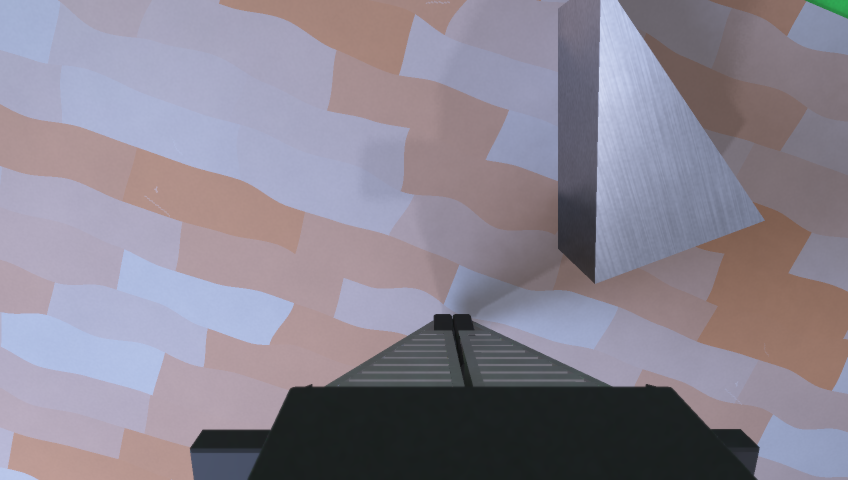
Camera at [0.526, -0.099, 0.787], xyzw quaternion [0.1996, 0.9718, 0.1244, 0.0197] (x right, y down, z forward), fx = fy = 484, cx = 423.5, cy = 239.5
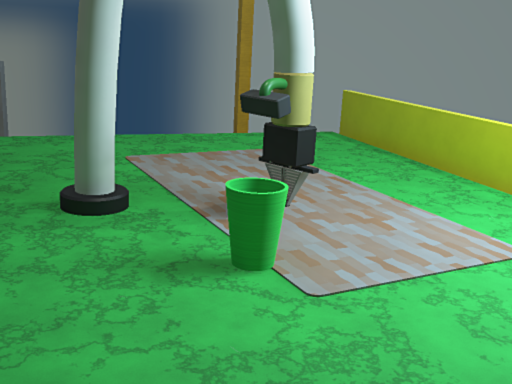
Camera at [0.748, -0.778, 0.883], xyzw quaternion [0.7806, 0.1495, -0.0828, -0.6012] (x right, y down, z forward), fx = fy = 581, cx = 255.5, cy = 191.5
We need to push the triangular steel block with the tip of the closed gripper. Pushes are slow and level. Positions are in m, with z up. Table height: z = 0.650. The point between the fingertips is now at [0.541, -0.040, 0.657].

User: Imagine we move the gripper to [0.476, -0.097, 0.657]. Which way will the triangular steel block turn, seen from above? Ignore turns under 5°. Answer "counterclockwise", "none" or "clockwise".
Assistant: clockwise
